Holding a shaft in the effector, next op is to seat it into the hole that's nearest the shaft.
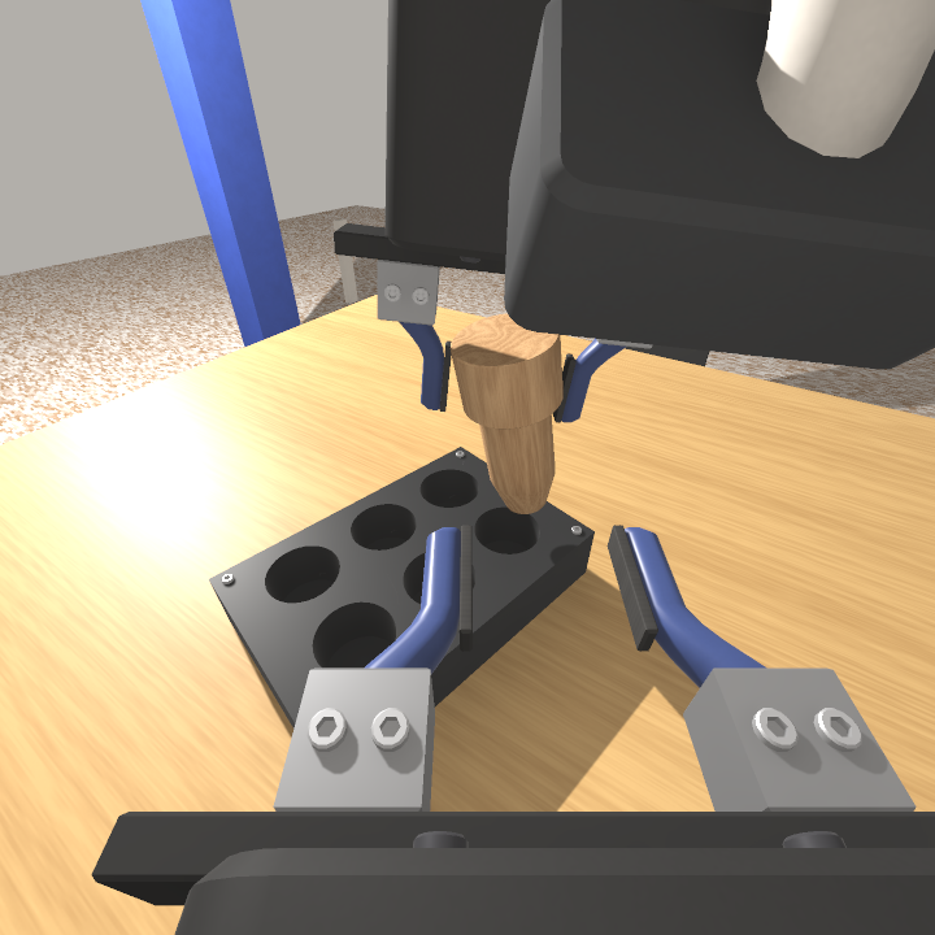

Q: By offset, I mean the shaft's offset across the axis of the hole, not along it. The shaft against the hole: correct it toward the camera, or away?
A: toward the camera
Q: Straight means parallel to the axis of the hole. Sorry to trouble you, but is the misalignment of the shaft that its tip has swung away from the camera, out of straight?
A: Yes
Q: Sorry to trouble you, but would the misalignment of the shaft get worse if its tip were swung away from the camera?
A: Yes
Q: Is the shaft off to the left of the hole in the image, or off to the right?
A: It's off to the right.
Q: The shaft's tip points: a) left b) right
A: b
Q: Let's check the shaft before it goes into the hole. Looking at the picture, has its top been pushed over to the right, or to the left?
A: Left
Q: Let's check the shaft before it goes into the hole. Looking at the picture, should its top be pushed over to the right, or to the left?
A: Right
